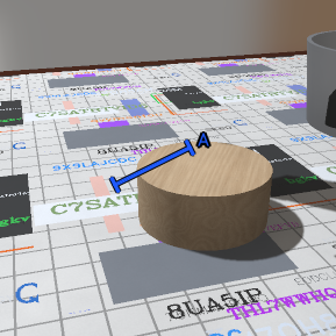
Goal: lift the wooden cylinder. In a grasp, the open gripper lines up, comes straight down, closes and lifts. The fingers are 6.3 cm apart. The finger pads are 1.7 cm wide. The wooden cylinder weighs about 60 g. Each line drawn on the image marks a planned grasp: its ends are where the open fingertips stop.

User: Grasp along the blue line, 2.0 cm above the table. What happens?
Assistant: It slips out as the fingers close.
